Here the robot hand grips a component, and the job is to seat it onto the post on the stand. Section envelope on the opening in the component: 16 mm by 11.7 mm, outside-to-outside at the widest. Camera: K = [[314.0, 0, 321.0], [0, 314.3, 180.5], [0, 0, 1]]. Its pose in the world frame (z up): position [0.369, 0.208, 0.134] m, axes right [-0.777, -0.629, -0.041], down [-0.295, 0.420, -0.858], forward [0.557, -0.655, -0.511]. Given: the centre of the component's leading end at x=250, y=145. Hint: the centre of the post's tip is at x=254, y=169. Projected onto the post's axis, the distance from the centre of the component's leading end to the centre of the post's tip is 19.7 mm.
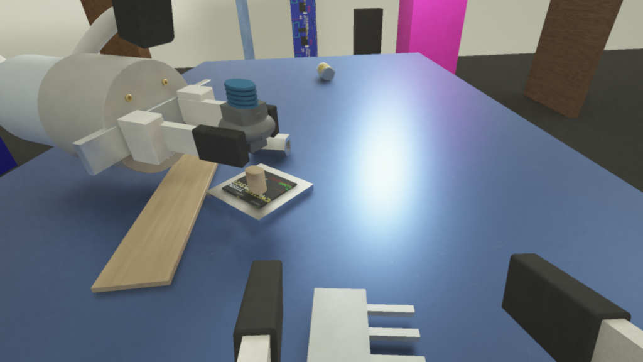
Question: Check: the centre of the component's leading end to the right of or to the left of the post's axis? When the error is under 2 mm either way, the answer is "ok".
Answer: ok
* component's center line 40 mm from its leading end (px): x=240, y=89

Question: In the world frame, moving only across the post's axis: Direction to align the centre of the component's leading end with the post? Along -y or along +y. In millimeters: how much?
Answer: +y, 0.1 mm

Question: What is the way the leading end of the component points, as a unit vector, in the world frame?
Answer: [0.07, -0.05, -1.00]

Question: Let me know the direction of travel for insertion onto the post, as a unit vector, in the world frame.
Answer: [0.00, 0.00, -1.00]

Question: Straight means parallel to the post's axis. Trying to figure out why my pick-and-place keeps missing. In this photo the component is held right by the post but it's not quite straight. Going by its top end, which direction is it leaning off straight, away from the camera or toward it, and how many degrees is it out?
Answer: Toward the camera, 4.9°

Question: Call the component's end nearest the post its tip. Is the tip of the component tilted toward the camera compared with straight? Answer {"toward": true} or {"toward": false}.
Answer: {"toward": false}

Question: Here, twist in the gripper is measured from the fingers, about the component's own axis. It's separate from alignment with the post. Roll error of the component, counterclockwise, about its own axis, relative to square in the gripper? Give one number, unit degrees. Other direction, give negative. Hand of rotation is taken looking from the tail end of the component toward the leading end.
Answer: -18.7

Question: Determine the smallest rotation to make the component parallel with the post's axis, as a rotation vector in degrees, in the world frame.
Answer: [3, 4, 0]
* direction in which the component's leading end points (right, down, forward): [0.02, 0.81, 0.58]
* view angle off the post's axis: 62.5°
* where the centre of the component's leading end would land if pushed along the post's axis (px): x=254, y=169
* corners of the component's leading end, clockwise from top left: x=232, y=145, x=249, y=137, x=268, y=145, x=251, y=154
